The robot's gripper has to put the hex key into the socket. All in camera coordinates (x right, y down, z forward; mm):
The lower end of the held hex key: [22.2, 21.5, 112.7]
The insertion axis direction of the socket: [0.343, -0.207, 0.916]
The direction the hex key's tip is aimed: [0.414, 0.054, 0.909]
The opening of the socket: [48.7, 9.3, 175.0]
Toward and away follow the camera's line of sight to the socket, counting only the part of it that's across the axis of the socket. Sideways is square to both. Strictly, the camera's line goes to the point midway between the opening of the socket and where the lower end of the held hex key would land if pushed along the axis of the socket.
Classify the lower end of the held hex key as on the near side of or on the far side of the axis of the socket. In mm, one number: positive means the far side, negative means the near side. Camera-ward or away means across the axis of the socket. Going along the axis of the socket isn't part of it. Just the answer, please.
-0.9
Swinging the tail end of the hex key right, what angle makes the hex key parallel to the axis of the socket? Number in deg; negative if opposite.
9.0
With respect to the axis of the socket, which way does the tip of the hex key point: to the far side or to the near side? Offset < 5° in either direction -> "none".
Far side
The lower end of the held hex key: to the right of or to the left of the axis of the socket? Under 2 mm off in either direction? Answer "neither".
Left
